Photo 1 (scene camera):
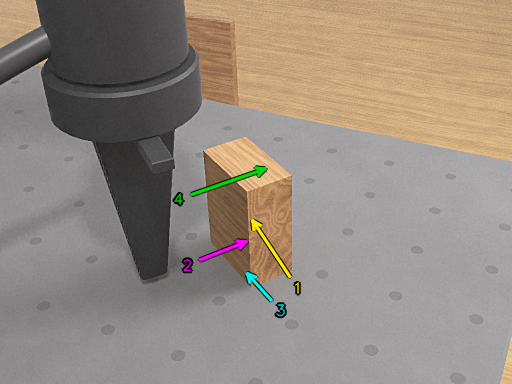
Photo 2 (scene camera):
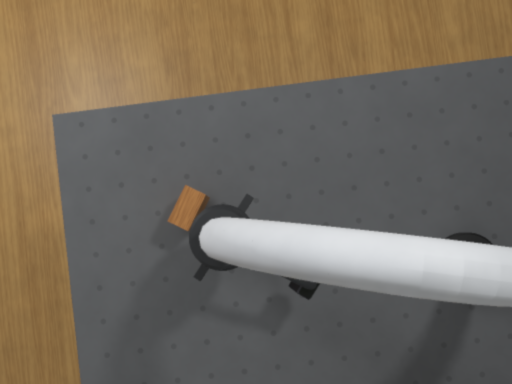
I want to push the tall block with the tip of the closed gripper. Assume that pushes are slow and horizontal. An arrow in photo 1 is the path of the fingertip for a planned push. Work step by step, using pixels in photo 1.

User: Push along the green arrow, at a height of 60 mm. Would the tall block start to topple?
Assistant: Center of mass: (248, 211)
Path: (192, 194) to (264, 169)
The push is 60 mm up, and the edge of the base is 15 mm past the center of mass.
Tipping takes table friction over about 0.2, and most tables have more.
Answer: Yes.
